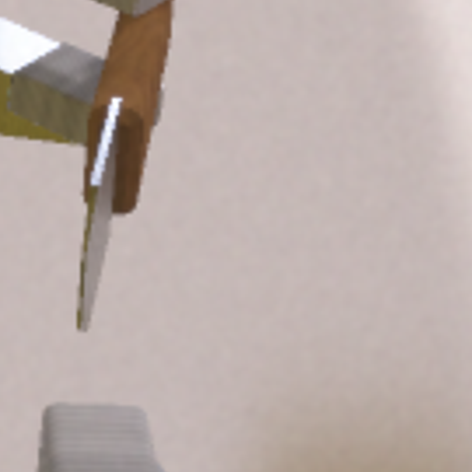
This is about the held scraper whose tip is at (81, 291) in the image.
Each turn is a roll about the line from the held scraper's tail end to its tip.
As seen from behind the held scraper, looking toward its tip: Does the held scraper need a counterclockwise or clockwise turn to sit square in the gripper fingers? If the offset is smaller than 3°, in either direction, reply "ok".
Counterclockwise
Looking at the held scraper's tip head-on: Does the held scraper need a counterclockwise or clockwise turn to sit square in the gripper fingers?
Clockwise
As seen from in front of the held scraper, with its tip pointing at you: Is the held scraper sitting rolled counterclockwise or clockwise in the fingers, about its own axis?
Counterclockwise
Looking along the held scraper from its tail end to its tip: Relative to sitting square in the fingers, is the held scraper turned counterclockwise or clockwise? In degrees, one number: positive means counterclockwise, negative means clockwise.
-5
